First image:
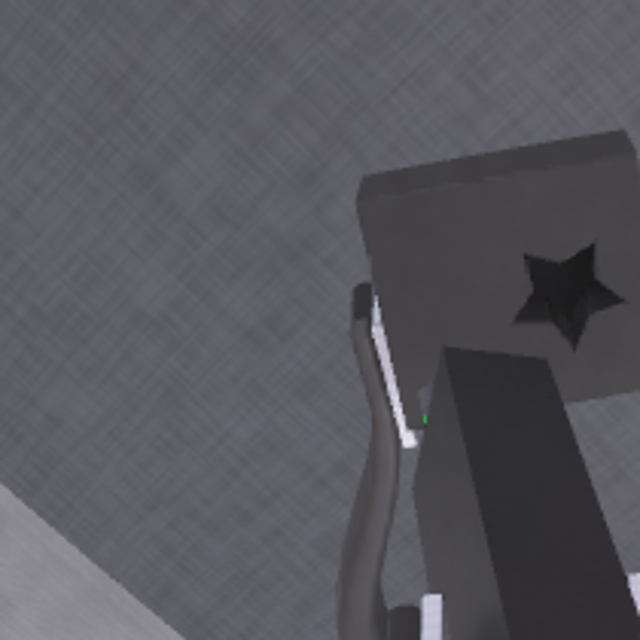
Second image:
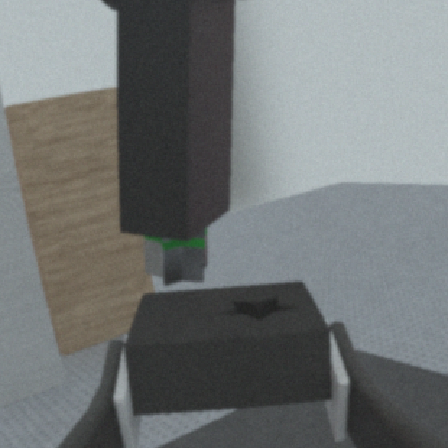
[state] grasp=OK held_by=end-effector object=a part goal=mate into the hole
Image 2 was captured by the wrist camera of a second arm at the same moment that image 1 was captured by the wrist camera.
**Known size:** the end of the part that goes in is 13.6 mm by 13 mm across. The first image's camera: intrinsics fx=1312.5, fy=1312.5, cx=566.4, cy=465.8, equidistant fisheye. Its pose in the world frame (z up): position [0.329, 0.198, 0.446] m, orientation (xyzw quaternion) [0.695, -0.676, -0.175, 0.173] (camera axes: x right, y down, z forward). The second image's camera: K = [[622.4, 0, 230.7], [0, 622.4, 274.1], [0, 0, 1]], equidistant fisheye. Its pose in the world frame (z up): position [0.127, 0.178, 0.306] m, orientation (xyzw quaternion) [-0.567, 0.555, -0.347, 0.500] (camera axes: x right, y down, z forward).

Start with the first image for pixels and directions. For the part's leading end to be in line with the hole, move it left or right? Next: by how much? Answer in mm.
16.0 mm right

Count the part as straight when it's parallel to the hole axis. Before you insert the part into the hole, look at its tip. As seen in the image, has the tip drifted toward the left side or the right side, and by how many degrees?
The left side, 6 degrees

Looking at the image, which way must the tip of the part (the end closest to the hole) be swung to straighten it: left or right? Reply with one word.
right

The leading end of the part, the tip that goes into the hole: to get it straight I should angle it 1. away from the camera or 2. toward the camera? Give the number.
1

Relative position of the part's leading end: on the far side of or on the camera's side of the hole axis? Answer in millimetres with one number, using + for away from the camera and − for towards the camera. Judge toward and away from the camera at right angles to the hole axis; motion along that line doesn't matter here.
7.6

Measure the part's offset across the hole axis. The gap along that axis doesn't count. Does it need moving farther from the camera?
No.

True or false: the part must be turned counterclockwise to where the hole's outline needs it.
True

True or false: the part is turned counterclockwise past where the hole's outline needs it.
False
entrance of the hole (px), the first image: [566, 294]
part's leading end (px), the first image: [467, 381]
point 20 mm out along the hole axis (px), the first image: [577, 343]
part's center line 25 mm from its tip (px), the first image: [491, 478]
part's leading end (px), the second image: [178, 274]
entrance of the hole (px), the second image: [257, 307]
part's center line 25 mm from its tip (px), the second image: [177, 157]
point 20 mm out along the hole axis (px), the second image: [251, 219]
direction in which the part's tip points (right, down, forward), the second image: [-0.02, 0.93, 0.38]
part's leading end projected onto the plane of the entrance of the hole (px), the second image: [183, 322]
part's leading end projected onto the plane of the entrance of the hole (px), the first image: [466, 354]

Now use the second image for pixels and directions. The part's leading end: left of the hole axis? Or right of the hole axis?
left

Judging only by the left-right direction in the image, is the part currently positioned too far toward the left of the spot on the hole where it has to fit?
Yes
